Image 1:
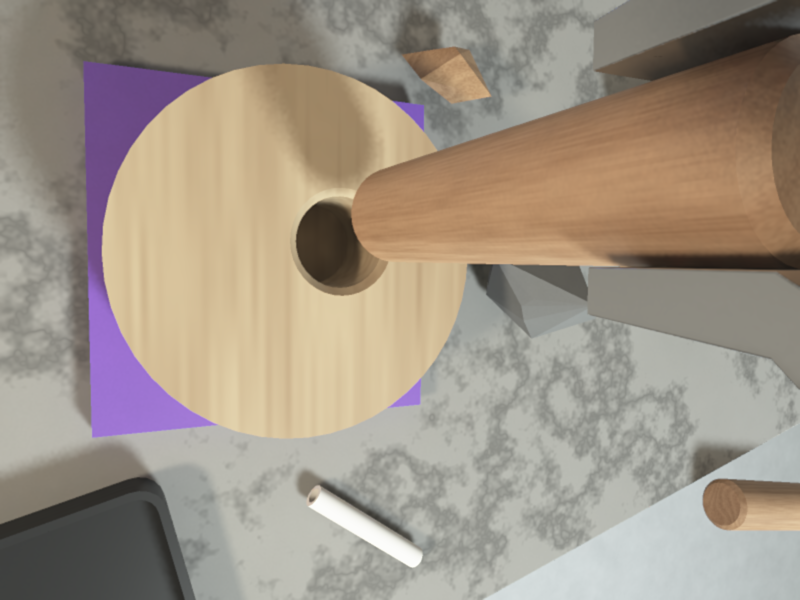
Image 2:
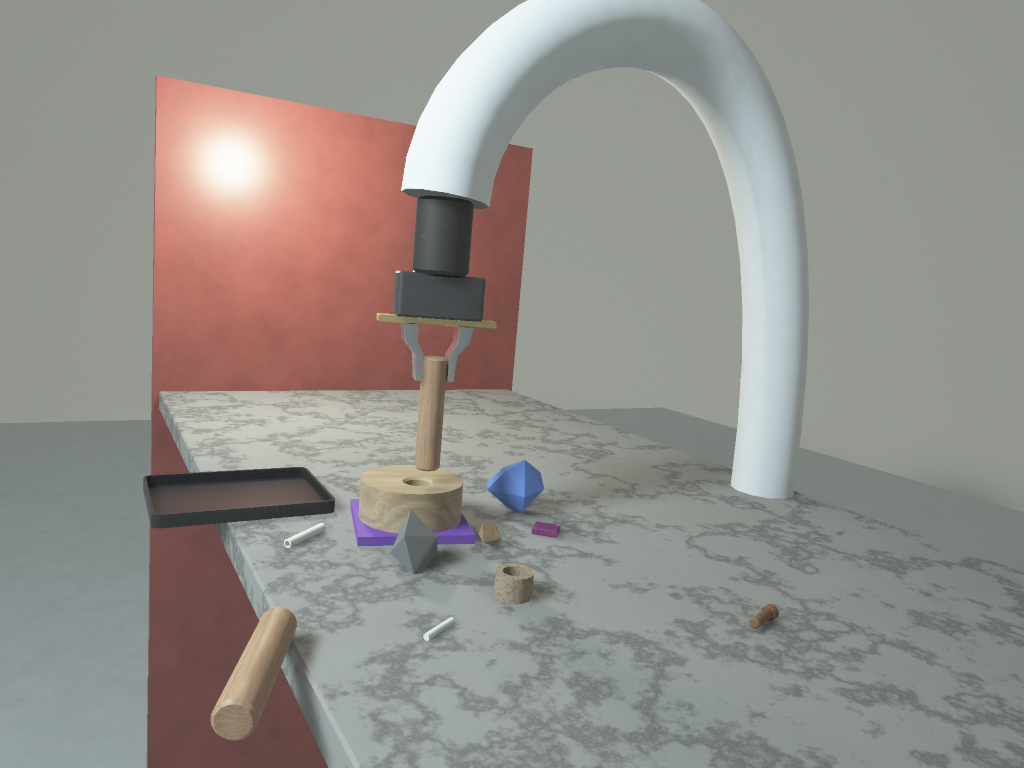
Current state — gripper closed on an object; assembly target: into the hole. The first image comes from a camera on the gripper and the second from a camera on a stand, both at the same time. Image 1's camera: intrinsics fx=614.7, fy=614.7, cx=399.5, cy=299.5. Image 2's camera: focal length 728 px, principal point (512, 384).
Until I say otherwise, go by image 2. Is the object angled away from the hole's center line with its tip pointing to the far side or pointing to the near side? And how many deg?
0°
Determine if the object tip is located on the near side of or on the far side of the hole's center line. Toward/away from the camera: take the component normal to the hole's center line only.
near side
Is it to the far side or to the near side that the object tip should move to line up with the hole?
far side
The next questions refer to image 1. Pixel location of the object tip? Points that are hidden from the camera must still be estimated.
(392, 215)
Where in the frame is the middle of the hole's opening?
(342, 242)
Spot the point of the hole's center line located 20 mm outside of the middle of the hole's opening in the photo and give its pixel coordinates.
(371, 240)
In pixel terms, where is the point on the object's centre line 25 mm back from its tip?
(441, 208)
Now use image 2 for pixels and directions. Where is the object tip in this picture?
(427, 468)
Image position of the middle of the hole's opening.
(417, 481)
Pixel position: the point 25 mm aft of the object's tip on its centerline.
(428, 441)
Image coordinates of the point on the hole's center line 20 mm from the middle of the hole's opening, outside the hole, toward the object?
(419, 460)
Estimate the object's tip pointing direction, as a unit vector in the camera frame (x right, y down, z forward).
[-0.09, 0.99, 0.15]
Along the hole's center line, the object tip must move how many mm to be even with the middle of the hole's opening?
14.7 mm
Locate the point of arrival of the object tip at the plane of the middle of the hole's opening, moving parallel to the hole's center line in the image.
(425, 484)
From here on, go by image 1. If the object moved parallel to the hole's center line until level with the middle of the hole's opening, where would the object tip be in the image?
(369, 218)
